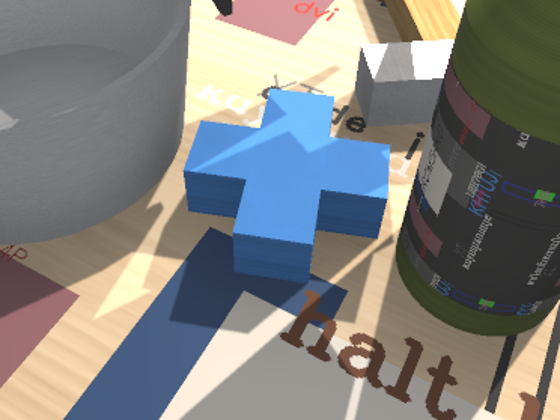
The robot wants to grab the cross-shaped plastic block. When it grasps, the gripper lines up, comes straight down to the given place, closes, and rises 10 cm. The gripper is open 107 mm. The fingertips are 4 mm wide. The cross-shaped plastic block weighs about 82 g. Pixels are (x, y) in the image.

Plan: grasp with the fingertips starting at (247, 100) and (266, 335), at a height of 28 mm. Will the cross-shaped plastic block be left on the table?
Yes.
